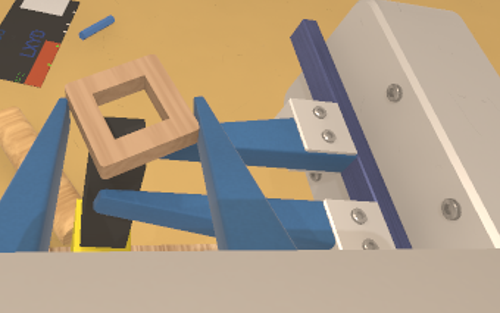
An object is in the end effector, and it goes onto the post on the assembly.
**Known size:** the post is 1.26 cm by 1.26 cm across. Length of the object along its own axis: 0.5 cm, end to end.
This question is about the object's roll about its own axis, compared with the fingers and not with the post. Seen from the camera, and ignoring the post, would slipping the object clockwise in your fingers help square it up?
Yes

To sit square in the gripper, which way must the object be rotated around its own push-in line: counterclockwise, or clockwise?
It must be rotated clockwise, by 24 degrees.

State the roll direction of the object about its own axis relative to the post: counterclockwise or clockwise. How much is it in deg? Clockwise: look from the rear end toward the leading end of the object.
Counterclockwise, 24 degrees

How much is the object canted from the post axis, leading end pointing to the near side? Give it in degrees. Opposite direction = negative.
-1

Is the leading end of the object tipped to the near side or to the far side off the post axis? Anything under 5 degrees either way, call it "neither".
neither

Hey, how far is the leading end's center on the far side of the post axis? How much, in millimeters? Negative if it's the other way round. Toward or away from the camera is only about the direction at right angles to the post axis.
1.6

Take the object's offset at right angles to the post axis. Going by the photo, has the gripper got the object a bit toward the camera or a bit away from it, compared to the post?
A bit away from the camera, 1.6 mm.

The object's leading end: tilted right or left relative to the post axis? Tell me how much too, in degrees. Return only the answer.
Right, 7 degrees

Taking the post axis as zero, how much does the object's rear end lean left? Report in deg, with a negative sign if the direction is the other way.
7
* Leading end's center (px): (130, 120)
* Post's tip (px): (119, 139)
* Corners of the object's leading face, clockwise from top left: (64, 99), (154, 67), (200, 142), (102, 181)
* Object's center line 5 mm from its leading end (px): (130, 107)
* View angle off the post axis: 33 degrees
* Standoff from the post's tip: 6.4 mm
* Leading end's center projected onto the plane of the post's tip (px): (127, 135)
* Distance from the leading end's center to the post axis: 2.3 mm
